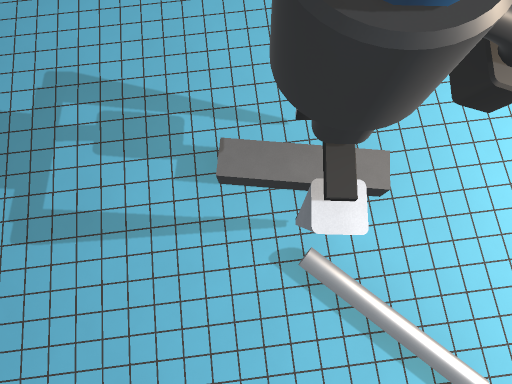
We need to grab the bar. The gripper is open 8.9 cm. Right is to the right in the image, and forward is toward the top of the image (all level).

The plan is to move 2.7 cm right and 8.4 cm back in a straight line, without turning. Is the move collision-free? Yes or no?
No
